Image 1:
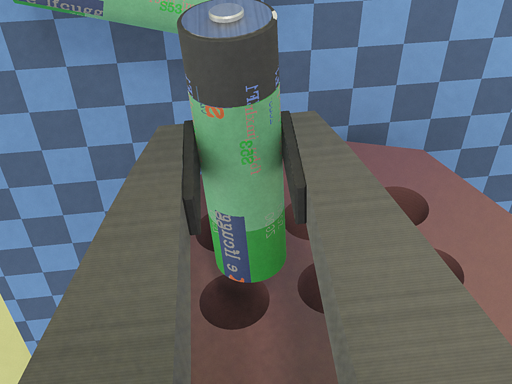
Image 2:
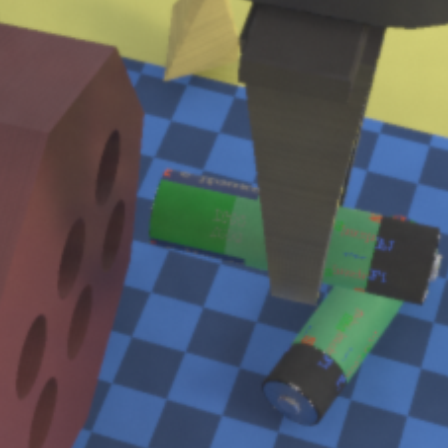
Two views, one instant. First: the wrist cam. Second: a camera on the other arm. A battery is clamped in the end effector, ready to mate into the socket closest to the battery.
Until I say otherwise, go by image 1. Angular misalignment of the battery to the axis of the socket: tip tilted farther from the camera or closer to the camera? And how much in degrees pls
0 degrees
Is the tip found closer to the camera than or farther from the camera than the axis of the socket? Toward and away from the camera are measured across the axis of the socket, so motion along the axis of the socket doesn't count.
farther
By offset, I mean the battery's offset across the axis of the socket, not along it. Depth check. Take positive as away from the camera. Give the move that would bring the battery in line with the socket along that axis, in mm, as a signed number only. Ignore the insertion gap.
-2
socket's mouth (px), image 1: (234, 299)
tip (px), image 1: (251, 255)
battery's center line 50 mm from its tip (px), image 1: (234, 88)
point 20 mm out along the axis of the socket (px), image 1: (227, 250)
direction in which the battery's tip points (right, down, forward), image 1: [0.06, 0.75, 0.66]
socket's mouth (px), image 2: (108, 169)
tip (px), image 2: (159, 206)
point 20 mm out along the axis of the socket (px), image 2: (189, 186)
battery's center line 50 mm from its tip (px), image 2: (367, 252)
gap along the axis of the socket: 14 mm
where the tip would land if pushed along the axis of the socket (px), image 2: (101, 193)
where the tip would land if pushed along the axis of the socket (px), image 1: (254, 290)
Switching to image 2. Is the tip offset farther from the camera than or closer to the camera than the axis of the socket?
closer
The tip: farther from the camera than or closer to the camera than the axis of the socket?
closer
